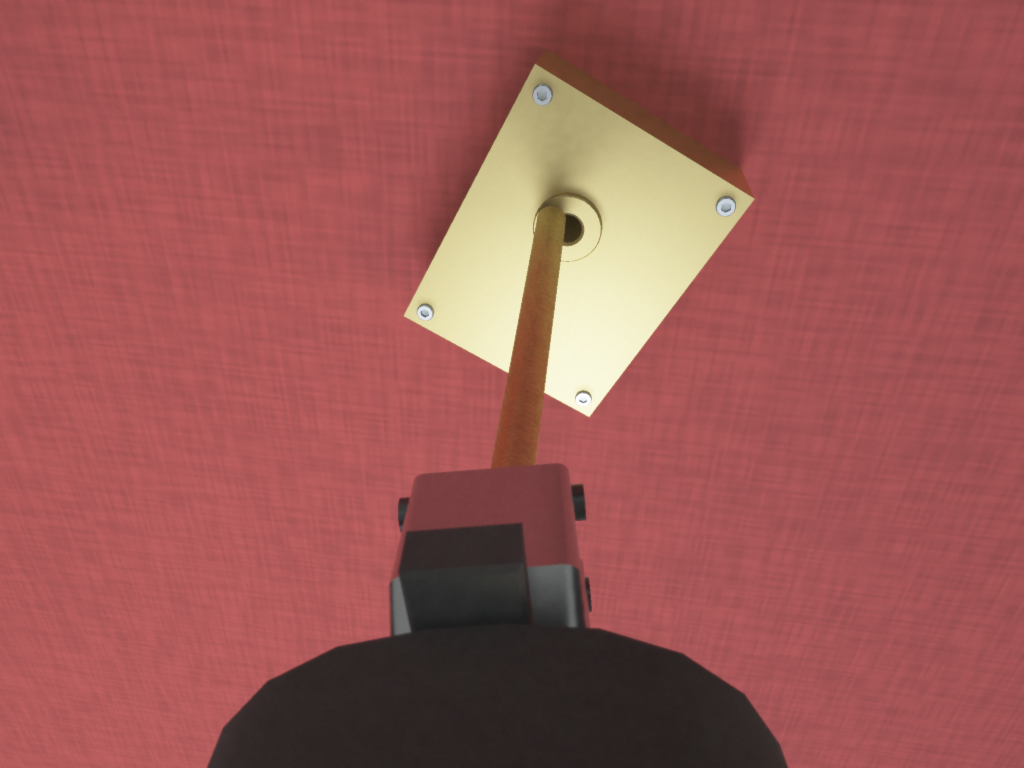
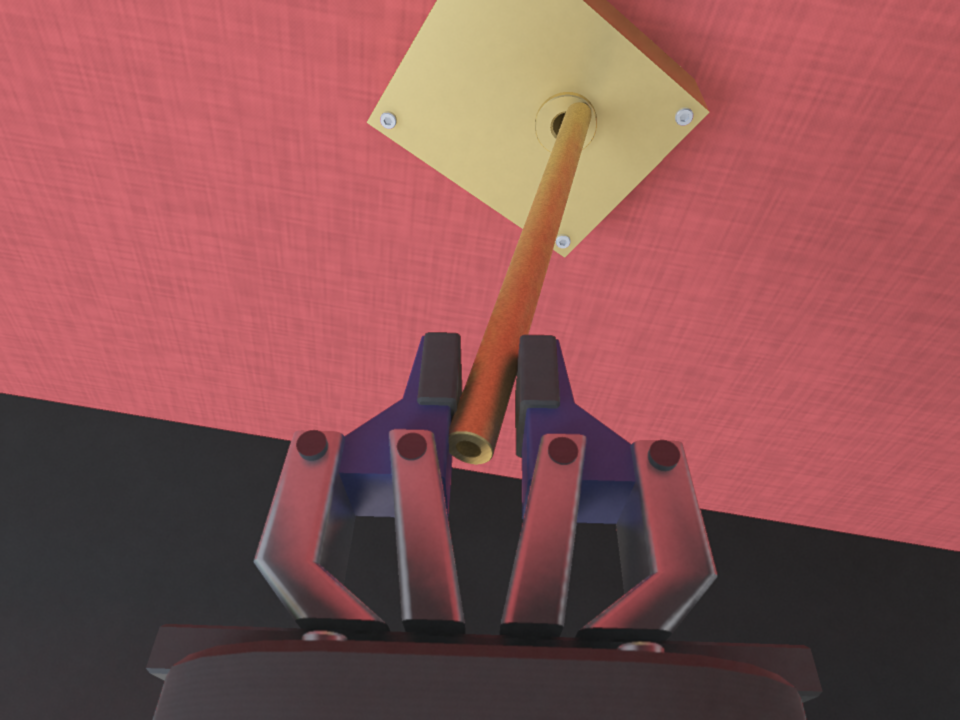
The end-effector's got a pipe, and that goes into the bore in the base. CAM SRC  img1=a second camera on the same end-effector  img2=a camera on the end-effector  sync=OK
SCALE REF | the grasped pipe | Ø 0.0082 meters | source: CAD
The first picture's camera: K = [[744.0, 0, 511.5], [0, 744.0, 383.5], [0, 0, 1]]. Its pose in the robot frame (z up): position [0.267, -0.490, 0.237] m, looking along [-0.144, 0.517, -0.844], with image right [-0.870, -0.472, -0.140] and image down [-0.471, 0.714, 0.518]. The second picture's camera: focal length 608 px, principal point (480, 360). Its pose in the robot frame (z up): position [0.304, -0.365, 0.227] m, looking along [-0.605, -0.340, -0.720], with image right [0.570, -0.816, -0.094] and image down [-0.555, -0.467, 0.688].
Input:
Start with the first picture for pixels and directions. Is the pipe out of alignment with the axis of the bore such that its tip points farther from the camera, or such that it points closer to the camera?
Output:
closer
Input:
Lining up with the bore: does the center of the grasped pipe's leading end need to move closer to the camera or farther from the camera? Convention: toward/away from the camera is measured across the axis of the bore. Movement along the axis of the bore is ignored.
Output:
farther
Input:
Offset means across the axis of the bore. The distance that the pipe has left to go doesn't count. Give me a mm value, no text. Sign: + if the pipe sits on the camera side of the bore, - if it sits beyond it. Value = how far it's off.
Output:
2.2
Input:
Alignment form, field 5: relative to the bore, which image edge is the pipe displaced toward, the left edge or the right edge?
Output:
Left edge
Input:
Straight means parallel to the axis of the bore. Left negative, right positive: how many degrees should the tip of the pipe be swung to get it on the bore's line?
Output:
3.2°
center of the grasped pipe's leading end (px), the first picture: (551, 219)
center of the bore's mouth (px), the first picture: (567, 229)
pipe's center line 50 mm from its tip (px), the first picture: (535, 320)
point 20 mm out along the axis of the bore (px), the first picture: (561, 255)
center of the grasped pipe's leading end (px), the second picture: (578, 115)
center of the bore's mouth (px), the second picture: (565, 126)
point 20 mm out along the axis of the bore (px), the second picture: (566, 154)
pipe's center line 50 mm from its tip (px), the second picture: (553, 192)
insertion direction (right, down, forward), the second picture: [0.09, -0.69, 0.72]
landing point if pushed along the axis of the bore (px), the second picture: (578, 114)
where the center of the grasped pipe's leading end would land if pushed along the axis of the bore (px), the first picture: (551, 218)
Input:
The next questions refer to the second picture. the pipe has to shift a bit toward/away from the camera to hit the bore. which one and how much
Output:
away, 3.5 mm
